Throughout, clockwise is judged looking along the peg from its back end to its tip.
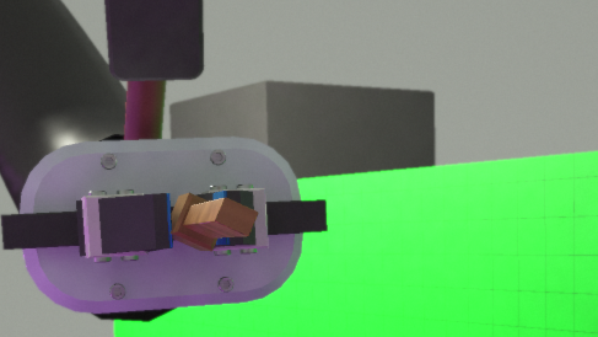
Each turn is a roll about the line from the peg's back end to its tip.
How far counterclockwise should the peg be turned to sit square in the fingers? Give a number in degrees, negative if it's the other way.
-27
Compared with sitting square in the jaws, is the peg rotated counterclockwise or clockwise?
Counterclockwise
